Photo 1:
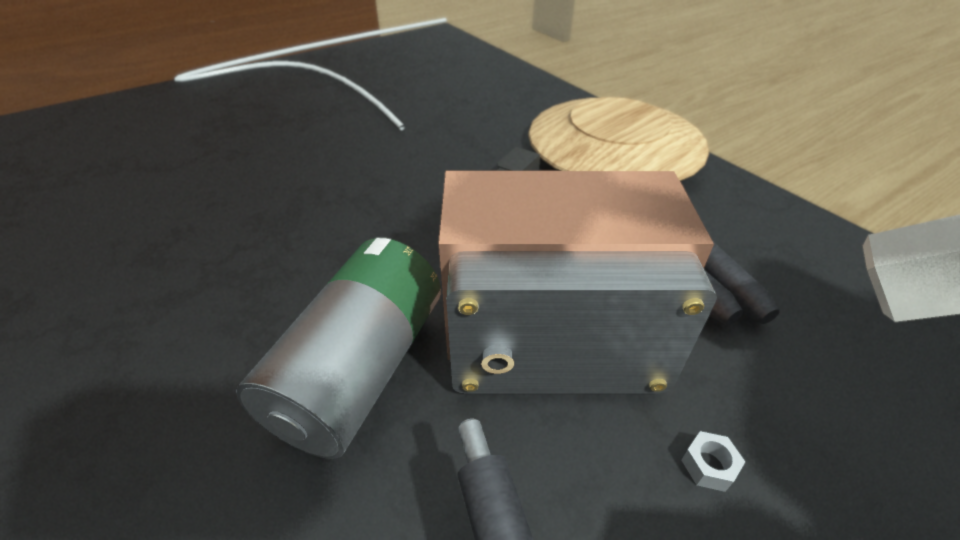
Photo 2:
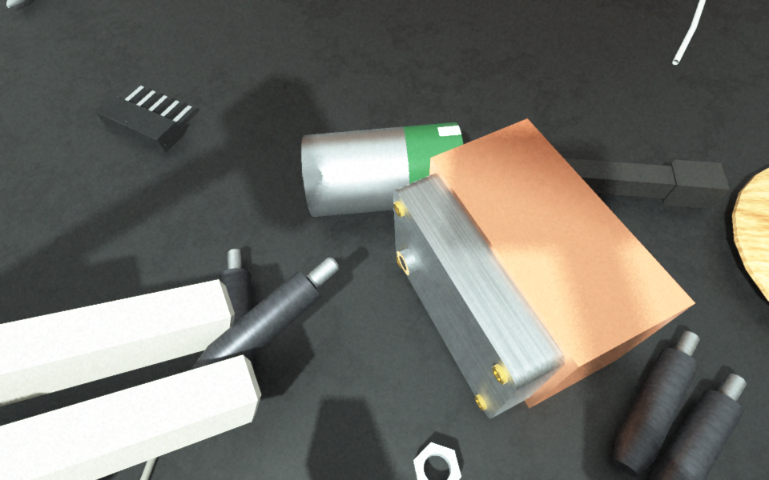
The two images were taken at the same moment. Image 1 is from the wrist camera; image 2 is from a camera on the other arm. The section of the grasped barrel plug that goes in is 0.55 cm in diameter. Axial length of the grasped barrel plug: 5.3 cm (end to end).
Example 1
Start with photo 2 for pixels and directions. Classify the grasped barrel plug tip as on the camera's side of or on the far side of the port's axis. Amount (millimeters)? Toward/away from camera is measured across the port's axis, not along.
Camera's side, 2 mm

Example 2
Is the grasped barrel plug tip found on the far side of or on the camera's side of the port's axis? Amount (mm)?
Camera's side, 2 mm

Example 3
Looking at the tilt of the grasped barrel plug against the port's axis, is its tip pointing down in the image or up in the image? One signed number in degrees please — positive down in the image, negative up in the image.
-17

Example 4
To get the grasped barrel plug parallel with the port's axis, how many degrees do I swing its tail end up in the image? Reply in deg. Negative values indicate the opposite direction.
17

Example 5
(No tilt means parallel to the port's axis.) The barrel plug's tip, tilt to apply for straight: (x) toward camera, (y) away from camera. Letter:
x

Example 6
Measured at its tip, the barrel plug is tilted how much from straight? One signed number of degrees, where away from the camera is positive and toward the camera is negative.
+5°

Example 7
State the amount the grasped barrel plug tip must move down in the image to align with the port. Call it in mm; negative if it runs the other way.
10
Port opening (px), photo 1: [497, 363]
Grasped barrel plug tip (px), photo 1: [468, 422]
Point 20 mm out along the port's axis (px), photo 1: [500, 430]
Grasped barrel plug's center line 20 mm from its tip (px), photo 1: [494, 508]
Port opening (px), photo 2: [403, 263]
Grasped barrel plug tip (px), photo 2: [335, 262]
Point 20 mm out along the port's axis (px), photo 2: [349, 287]
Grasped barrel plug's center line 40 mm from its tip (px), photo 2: [236, 346]
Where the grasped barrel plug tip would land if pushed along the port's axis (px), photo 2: [392, 237]
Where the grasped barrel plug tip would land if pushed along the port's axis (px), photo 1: [469, 351]

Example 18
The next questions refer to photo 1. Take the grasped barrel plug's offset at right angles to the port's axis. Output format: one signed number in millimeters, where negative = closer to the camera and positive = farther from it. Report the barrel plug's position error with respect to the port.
-6

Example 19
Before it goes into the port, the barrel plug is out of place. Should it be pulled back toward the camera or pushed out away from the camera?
Pushed out
